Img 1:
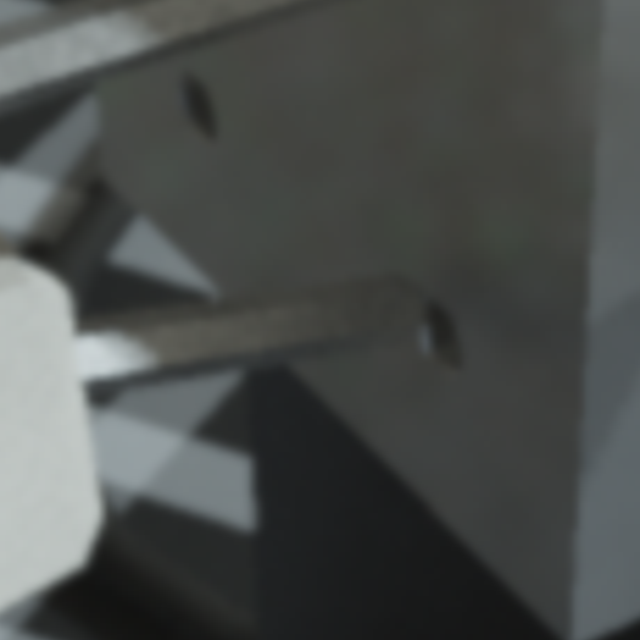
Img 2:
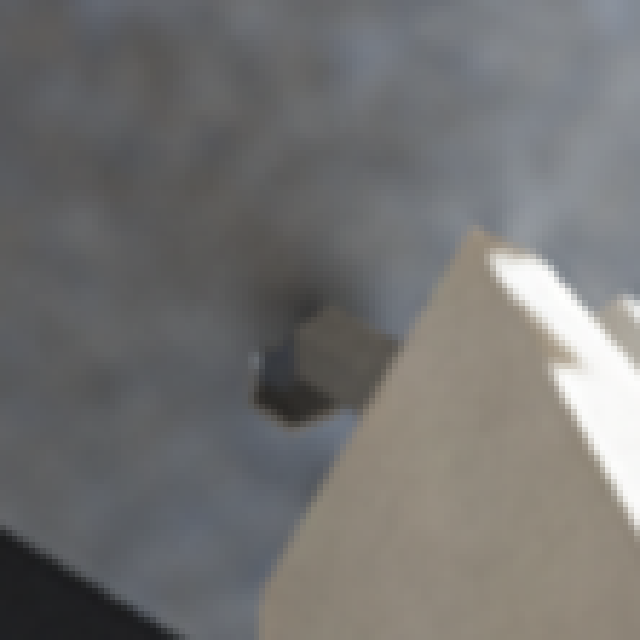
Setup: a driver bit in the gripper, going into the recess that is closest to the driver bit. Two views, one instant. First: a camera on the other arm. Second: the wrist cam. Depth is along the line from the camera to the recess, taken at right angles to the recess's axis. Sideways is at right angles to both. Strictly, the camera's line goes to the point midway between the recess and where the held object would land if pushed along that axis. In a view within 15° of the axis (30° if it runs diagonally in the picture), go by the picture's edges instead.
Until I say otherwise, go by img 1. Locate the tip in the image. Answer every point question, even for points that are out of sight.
(409, 306)

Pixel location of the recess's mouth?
(438, 335)

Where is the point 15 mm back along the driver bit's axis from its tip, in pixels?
(167, 345)

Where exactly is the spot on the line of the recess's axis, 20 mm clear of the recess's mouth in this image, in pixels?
(116, 461)

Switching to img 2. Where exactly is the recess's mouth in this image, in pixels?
(300, 383)

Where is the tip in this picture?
(331, 348)

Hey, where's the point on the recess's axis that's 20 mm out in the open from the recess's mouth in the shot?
(361, 554)

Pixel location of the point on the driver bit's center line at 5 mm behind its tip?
(359, 365)

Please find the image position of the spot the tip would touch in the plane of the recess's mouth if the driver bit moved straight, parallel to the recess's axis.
(326, 335)

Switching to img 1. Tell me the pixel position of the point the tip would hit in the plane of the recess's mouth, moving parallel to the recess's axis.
(435, 296)

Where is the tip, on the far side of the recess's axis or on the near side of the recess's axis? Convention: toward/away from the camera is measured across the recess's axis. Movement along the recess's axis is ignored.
near side

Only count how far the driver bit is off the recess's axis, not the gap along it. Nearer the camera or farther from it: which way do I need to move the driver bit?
Farther from it.

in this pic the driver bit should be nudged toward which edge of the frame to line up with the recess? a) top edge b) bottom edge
b

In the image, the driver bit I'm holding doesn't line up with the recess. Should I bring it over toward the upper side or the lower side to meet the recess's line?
lower

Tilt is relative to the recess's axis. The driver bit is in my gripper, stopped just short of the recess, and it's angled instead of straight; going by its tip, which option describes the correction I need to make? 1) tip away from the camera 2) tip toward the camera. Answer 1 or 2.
2

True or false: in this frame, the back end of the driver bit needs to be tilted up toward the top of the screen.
False

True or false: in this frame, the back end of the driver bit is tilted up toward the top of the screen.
True

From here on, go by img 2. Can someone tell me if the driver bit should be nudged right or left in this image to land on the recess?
It should be nudged left.

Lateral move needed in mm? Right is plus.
-2 mm
